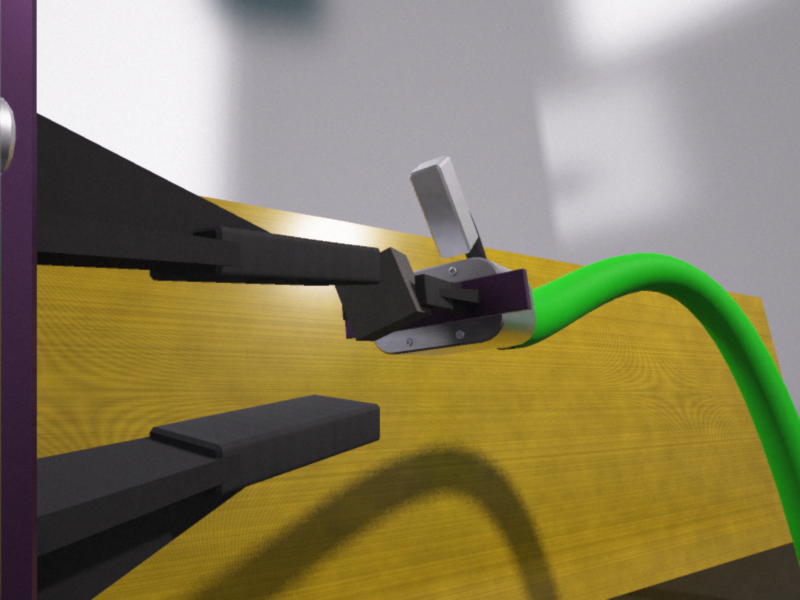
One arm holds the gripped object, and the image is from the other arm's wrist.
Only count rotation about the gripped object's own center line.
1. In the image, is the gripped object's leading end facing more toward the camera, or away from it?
Toward

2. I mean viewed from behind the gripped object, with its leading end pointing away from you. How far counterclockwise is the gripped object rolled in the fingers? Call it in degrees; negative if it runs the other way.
-16

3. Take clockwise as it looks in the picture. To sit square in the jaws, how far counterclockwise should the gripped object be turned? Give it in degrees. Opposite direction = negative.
-16

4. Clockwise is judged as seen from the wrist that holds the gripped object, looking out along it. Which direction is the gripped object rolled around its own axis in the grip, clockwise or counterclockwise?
Clockwise

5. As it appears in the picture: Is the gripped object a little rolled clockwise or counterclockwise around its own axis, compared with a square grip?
Counterclockwise
